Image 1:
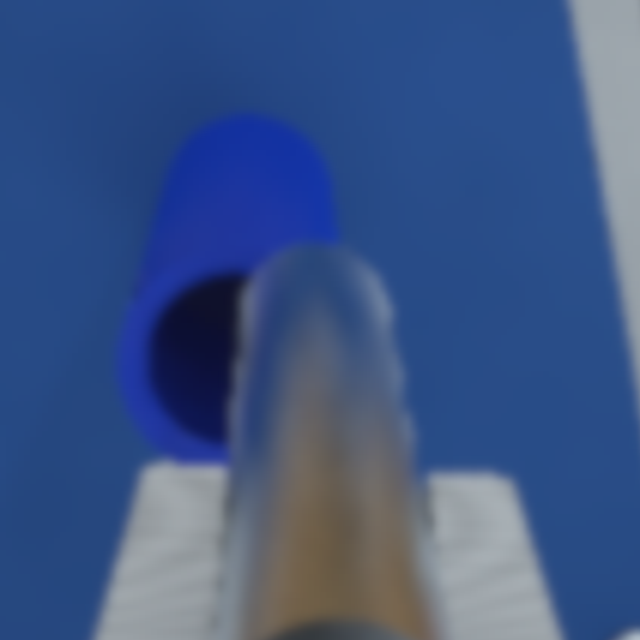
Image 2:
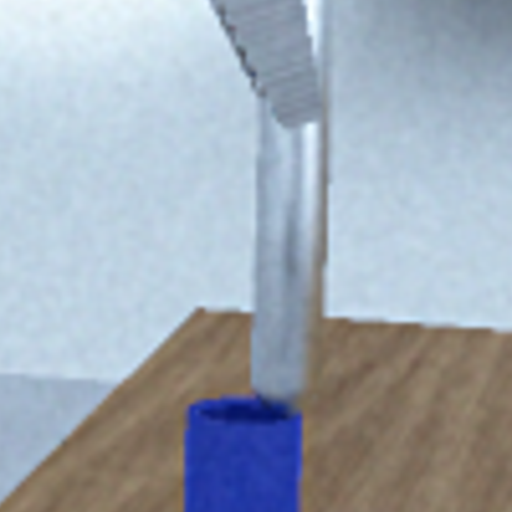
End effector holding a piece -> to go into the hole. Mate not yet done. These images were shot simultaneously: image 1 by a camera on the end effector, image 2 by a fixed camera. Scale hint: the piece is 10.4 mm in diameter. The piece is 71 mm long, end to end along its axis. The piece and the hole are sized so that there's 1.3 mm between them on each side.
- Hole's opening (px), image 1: (234, 362)
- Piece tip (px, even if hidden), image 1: (313, 298)
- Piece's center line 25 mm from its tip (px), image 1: (319, 401)
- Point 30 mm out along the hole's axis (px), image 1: (222, 504)
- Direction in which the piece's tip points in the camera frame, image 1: [0.00, 0.00, 1.00]
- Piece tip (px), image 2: (285, 412)
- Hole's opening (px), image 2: (244, 411)
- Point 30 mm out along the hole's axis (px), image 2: (250, 210)
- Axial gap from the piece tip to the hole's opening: 1 mm
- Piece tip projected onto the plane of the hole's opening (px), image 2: (285, 420)
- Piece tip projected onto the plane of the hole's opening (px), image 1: (313, 295)
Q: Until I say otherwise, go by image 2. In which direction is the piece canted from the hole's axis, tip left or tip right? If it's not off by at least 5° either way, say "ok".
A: ok
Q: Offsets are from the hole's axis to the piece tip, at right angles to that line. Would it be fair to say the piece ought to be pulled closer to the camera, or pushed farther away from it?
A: pushed
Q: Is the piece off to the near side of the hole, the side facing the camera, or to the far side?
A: near
